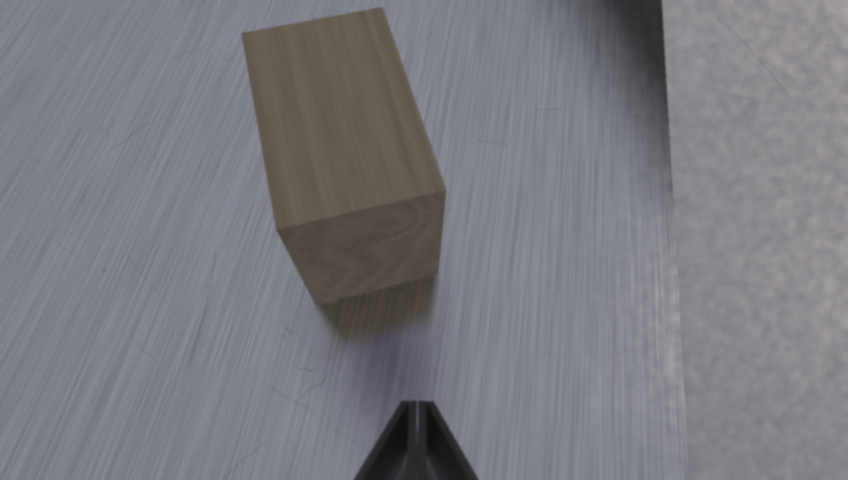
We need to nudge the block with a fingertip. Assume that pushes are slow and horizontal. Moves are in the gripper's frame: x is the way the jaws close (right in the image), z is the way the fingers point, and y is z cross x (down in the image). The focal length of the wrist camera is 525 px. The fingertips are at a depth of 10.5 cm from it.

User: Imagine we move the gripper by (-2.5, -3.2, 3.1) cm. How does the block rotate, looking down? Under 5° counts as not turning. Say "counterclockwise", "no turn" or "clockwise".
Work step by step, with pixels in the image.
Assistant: The push goes from (417, 425) to (312, 224).
In the image, it goes mostly up.
The center of mass is at (347, 163). Projected to the push's height, it's at (343, 144).
The push's line passes left of the center of mass.
Pushing up, left of the center of mass, turns it clockwise.
Answer: clockwise
